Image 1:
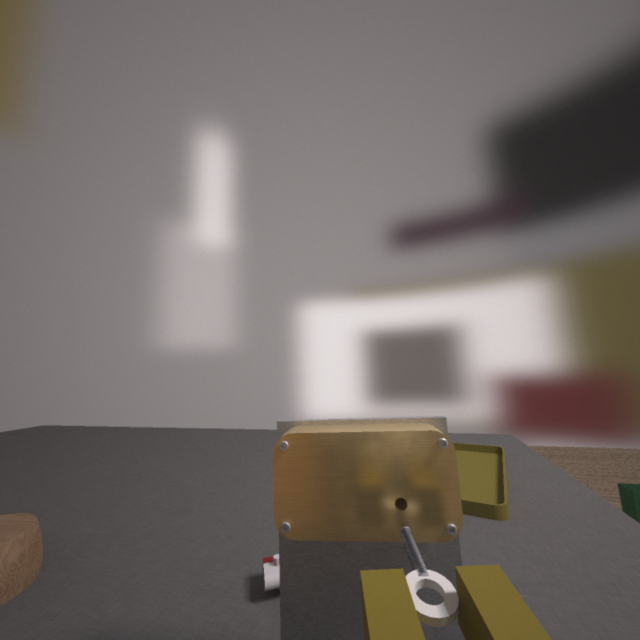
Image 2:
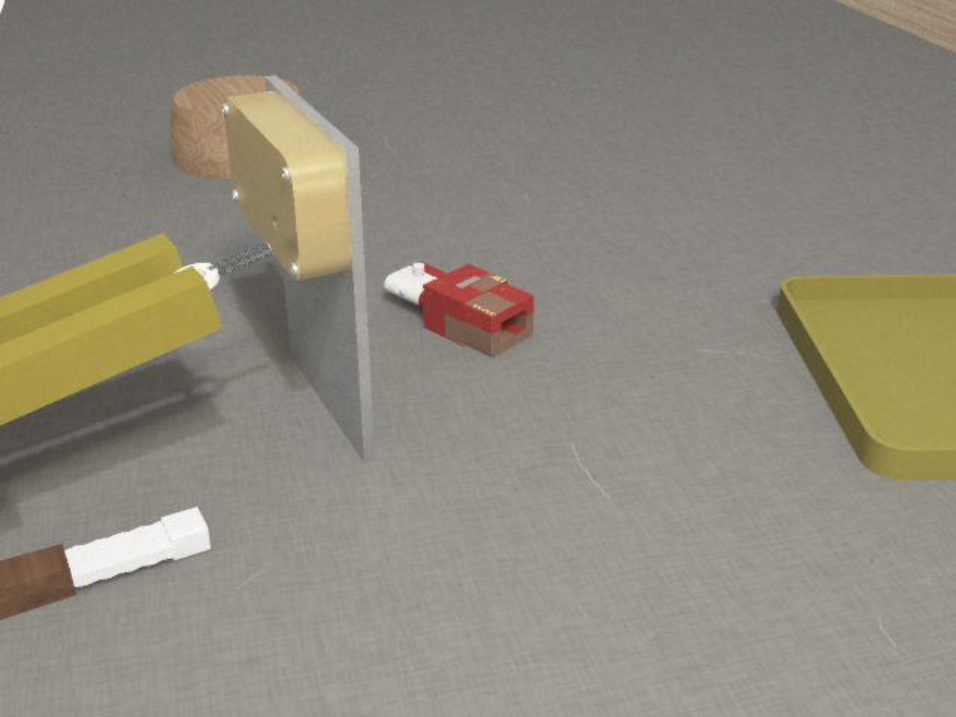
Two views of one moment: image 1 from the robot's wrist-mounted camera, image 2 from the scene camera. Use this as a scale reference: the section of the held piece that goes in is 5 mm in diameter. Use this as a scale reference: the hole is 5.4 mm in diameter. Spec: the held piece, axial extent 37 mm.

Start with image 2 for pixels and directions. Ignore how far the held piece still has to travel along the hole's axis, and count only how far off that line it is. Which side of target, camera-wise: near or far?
Far.
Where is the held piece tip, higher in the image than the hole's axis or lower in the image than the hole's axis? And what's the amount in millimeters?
lower, 8.8 mm
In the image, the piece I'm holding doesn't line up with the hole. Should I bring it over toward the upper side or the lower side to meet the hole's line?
upper
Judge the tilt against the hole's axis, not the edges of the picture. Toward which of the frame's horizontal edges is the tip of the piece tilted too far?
Toward the top edge
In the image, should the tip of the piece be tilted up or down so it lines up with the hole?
down
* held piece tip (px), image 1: (405, 531)
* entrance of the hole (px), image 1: (401, 504)
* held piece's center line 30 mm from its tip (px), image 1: (431, 599)
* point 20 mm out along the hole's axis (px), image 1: (409, 528)
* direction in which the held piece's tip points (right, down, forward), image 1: [0.01, -0.01, 1.00]
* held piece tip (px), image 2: (269, 248)
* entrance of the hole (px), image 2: (274, 221)
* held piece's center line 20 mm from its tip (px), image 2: (217, 270)
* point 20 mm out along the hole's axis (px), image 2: (219, 232)
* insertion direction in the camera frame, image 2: [0.89, -0.23, 0.39]
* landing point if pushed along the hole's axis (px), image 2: (277, 246)
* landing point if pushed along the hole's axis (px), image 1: (404, 528)
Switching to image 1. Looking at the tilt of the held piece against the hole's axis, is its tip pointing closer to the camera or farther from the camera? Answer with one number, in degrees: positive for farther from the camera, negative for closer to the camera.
-11
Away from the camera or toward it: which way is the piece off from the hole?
away
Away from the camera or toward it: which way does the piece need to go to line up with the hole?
toward
